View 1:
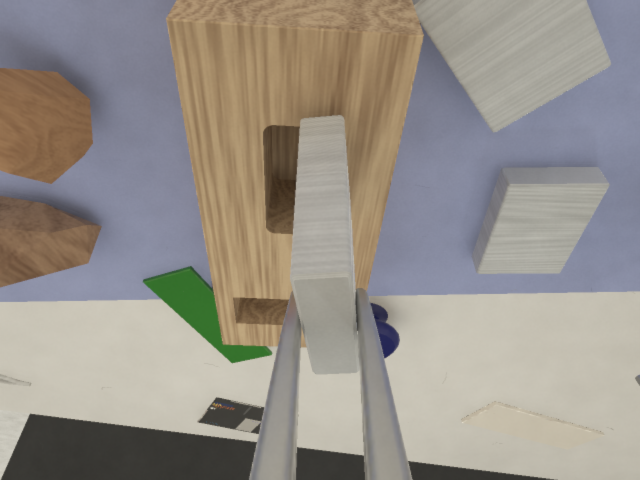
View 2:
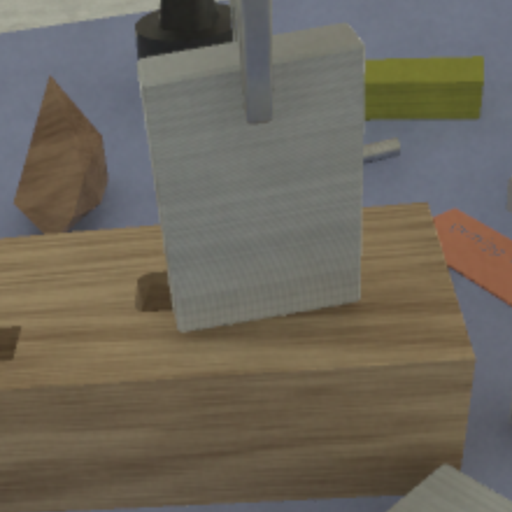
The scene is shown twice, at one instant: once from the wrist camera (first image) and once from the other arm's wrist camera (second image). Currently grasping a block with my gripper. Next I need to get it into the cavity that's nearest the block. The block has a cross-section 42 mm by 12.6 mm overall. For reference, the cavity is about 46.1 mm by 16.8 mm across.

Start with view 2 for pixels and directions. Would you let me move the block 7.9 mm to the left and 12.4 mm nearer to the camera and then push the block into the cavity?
Not yet. That move goes the wrong way. Turn the block 9 degrees clockwise, as seen from its rear end. Shift the block 7.9 mm to the left and 12.4 mm further from the camera. Then slide it straight in.
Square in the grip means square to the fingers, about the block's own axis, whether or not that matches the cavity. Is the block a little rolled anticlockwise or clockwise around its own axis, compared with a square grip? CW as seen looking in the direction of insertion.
Anticlockwise
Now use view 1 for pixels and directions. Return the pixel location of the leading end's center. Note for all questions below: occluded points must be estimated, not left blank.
(328, 173)
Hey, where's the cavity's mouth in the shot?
(289, 185)
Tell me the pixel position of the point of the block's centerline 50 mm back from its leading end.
(329, 303)
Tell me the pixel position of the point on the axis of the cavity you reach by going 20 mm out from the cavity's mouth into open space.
(286, 228)
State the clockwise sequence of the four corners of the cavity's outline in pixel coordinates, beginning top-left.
(262, 124), (319, 127), (311, 235), (266, 233)
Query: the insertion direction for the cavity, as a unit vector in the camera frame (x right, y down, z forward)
[0.01, -0.73, 0.69]
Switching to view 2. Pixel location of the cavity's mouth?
(229, 285)
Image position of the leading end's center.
(264, 303)
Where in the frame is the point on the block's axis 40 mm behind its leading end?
(254, 141)
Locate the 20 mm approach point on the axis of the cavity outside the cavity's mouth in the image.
(223, 212)
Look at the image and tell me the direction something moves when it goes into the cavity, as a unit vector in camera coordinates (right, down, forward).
[0.13, 0.72, 0.68]
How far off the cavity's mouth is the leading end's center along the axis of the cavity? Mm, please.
2.6 mm
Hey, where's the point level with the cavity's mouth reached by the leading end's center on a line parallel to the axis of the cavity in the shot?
(265, 312)
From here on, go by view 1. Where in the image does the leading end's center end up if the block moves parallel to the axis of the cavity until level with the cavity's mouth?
(328, 168)
